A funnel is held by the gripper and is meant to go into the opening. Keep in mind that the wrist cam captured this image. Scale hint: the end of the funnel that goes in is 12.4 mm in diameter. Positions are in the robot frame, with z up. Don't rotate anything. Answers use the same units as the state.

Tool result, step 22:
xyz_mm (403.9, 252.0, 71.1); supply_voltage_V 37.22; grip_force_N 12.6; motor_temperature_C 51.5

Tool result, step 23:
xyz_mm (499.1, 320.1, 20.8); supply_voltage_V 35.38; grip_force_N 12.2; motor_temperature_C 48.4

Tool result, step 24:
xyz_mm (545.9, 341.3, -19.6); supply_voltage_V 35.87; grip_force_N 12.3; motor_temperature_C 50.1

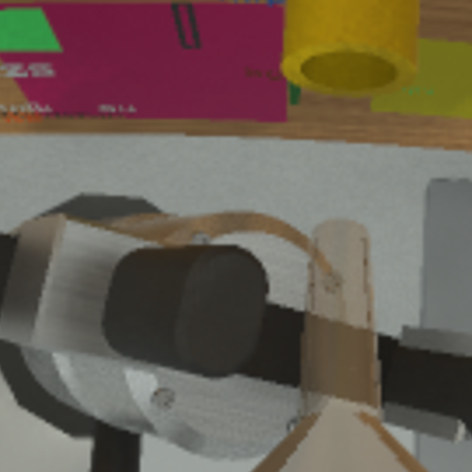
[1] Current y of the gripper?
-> 341.3

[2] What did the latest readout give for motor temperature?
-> 50.1 C

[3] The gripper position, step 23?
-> (499.1, 320.1, 20.8)
